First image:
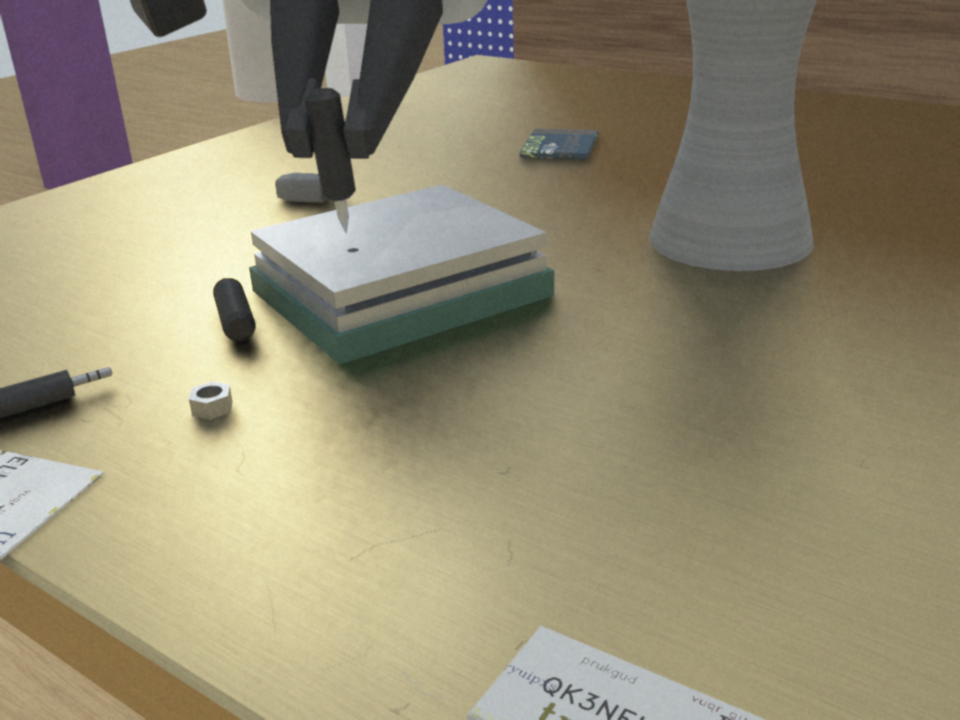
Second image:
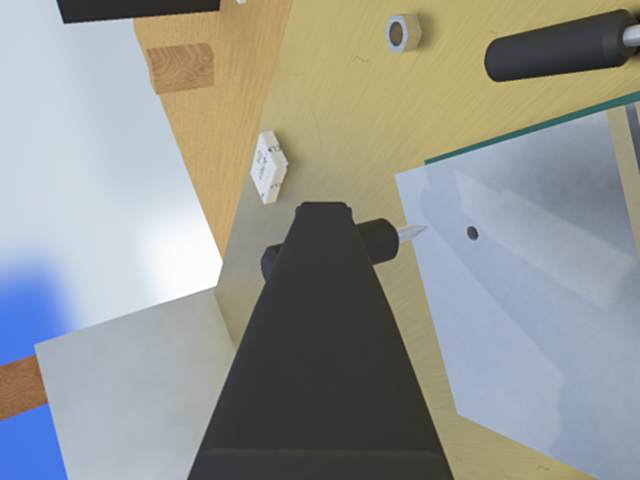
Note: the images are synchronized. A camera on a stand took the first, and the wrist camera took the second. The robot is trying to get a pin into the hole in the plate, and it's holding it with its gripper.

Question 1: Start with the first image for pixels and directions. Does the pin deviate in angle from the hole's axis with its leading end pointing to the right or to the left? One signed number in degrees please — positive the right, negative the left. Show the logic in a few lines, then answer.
Leading end at (346, 233)
50 mm back along its center line: (322, 99)
If it were straight, that would be at (331, 98)
The difference has a component of 8.9 px to the left
At about 2.87 px/mm, that's 8.9 / 2.87 = 3.1 mm
Its back end leans asin(3.1 / 50) = 4° that way, so its leading end points to the right
So: 4
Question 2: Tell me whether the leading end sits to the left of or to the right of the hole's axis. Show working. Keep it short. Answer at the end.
Leading end at (346, 233), hole at (353, 250)
Gap along the axis ≈ 10.3 mm
Pushed straight in, it lands at (348, 258)
Its miss has a component of 5.0 px to the left
Scale that way ≈ 2.62 px/mm
Offset = 5.0 / 2.62 = 1.9 mm
So: Left
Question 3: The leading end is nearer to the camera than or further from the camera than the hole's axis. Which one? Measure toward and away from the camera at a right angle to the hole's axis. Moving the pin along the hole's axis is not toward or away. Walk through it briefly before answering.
The first image: leading end at (346, 233), hole at (353, 250)
The second image: leading end at (427, 227), hole at (472, 233)
Let g be the gap along the axis, d the offset away from the first image's camera, and s the offset to the right in the first image
s ≈ -1.9 mm
In the first image it looks 6.6 mm out along the axis: 0.93 g + 0.36 d = 6.6
In the second image it looks 11.5 mm out along the axis: 0.76 g - 0.53 d + 0.38 s = 11.5
Solving: g = 10.3 mm, d = -8.3 mm
So: Nearer
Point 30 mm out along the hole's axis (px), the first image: (345, 175)
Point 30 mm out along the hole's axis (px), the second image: (391, 263)
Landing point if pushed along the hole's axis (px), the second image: (453, 218)
